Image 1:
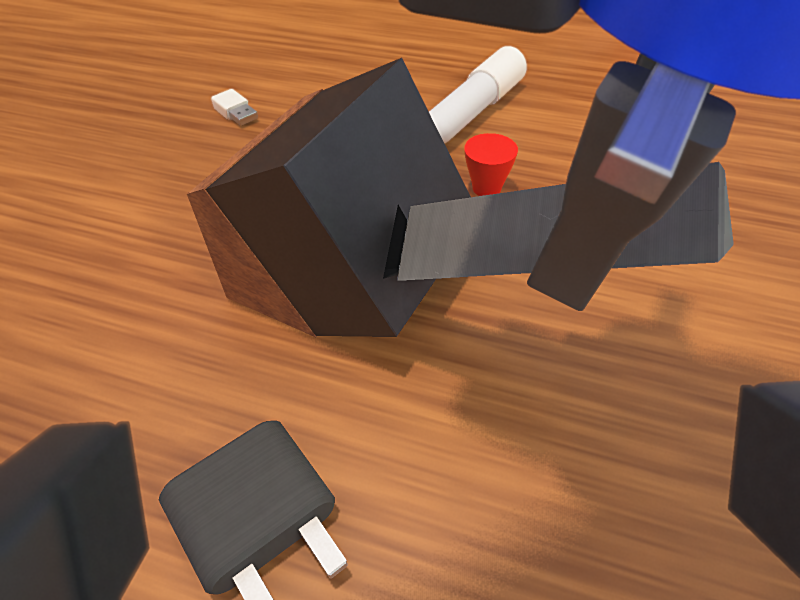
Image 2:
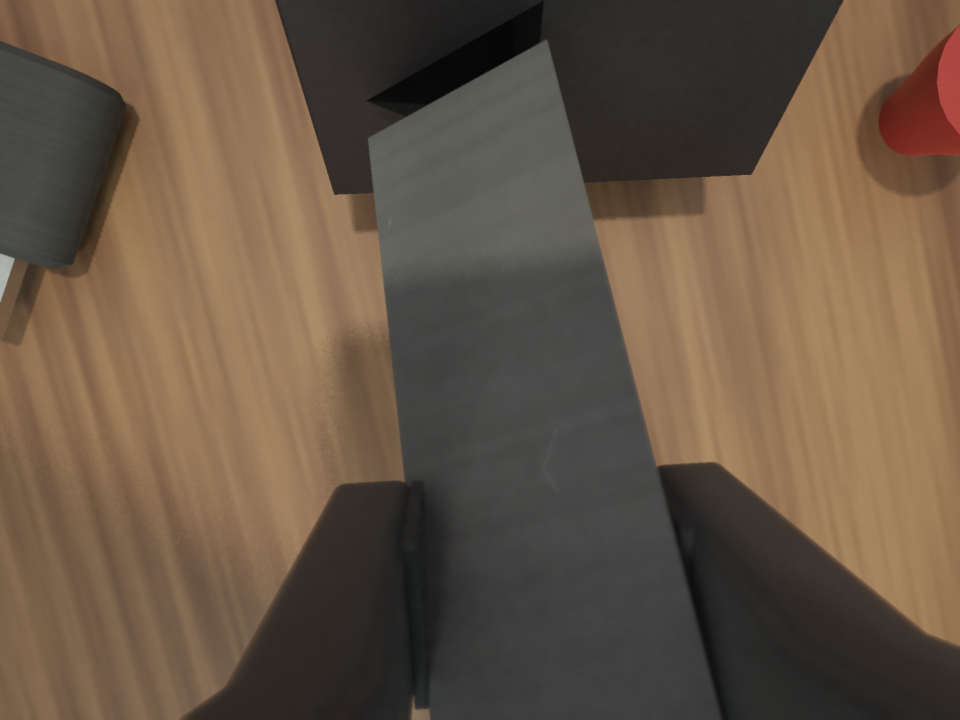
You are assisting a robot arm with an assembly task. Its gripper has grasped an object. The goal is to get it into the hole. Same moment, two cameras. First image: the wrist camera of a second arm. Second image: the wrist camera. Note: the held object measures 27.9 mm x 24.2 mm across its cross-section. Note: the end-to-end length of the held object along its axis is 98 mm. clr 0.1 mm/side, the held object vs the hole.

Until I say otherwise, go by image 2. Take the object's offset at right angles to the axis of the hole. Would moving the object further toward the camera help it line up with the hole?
Yes
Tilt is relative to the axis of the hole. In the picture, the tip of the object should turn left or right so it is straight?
right
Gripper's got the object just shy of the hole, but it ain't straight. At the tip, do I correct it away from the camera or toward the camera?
Away
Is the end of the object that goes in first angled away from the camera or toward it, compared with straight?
toward
